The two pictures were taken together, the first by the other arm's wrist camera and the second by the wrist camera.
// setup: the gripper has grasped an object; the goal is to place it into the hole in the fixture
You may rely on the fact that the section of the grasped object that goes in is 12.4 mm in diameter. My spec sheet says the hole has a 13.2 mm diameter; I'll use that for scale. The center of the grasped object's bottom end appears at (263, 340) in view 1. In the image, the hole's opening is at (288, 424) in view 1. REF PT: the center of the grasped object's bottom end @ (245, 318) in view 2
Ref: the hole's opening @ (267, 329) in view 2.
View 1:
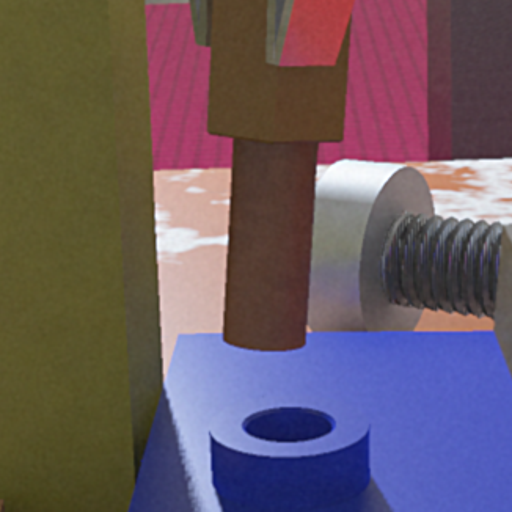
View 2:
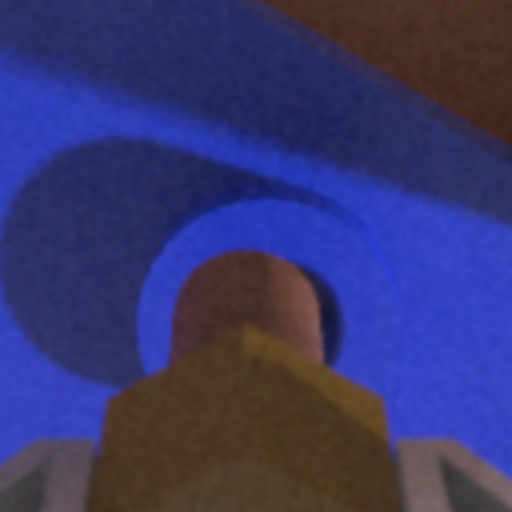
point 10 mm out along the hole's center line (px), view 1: (286, 362)
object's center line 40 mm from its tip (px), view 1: (279, 69)
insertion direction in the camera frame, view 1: [0.05, 0.96, 0.27]
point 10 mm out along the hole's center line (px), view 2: (264, 355)
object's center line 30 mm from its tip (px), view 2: (245, 463)
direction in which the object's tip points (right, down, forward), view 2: [0.00, -0.39, 0.92]
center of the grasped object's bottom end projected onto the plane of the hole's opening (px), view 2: (252, 282)
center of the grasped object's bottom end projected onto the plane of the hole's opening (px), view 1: (267, 433)

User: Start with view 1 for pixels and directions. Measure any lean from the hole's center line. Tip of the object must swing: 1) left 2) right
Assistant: 2

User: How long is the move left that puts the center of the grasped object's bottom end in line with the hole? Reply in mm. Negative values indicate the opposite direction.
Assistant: -3.3

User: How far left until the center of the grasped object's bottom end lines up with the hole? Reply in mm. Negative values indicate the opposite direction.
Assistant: -3.3

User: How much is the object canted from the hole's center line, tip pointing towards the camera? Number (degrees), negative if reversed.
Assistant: 5

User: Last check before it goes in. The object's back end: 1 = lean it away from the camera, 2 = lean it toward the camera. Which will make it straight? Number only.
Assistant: 2

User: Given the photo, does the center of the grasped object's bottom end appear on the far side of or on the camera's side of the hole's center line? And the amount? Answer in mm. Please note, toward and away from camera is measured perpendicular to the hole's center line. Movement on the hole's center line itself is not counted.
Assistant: camera's side, 3.2 mm

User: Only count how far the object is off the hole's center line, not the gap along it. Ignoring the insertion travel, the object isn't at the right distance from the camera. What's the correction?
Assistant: Move it farther from the camera.

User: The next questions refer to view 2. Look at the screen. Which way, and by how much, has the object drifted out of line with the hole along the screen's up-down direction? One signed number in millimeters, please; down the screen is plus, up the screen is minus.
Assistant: -4.4 mm

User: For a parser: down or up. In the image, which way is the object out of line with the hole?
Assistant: up
